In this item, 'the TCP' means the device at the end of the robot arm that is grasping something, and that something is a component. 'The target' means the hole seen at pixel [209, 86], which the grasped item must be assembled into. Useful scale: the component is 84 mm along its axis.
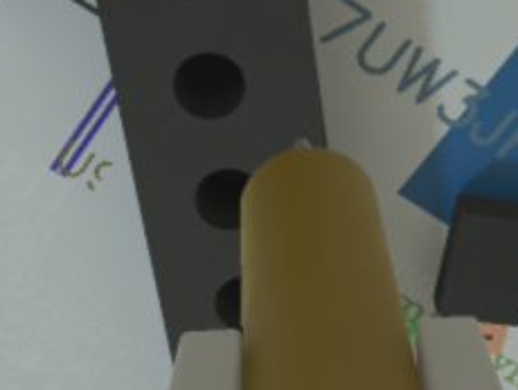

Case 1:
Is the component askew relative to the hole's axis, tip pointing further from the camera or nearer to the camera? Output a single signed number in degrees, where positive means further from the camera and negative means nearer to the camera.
0

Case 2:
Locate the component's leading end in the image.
(301, 144)

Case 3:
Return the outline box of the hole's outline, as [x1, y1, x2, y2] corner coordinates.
[172, 52, 245, 119]

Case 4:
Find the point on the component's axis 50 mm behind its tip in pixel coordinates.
(321, 310)

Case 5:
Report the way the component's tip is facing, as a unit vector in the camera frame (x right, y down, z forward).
[-0.05, -0.40, 0.91]

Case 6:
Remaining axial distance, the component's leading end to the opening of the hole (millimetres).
24 mm

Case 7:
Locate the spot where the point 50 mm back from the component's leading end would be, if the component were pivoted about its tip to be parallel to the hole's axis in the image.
(306, 312)

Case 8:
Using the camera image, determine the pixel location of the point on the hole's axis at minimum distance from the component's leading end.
(201, 142)

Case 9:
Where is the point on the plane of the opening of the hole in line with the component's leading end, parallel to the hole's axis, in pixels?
(299, 88)

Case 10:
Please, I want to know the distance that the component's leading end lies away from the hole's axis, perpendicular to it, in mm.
17 mm
